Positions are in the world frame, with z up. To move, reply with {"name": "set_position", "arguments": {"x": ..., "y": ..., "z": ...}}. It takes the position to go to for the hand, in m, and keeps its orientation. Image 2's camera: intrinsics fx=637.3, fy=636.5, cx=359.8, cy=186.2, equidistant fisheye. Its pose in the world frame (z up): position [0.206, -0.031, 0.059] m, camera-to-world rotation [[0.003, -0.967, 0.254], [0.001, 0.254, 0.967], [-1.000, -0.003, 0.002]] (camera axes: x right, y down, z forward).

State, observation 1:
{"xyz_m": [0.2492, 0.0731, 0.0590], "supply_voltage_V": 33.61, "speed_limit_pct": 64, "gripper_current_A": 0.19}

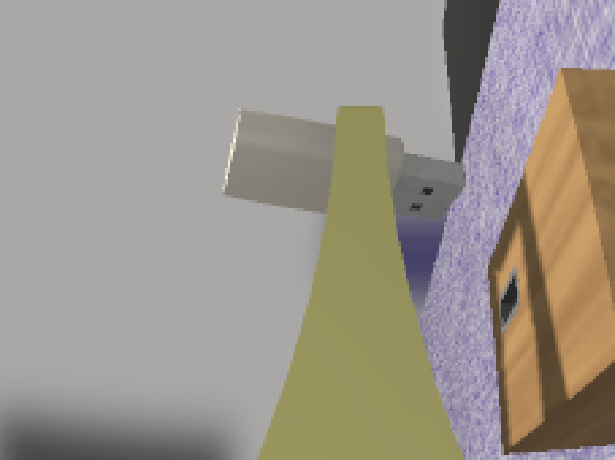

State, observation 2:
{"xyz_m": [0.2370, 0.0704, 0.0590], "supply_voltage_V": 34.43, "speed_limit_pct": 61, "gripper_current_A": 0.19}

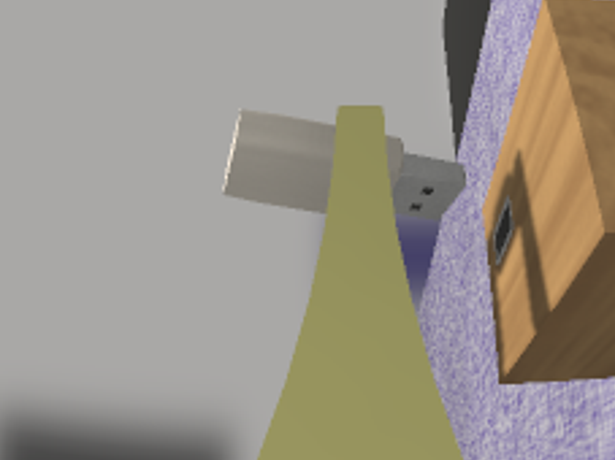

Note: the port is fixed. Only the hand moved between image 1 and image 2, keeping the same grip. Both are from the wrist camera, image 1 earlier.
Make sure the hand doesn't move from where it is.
{"name": "set_position", "arguments": {"x": 0.2370, "y": 0.0704, "z": 0.0590}}
